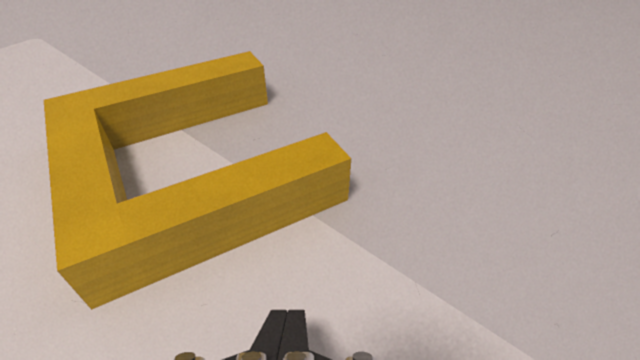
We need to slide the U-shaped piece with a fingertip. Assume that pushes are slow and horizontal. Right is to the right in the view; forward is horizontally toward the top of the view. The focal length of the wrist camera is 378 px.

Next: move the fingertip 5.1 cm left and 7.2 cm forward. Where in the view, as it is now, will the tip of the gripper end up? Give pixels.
[188, 179]

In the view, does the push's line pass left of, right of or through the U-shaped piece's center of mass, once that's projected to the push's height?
Through it

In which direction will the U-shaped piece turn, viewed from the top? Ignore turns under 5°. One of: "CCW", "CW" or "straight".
straight

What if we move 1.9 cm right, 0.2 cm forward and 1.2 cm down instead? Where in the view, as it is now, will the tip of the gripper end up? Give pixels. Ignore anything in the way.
[343, 342]

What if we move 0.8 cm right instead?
[313, 332]
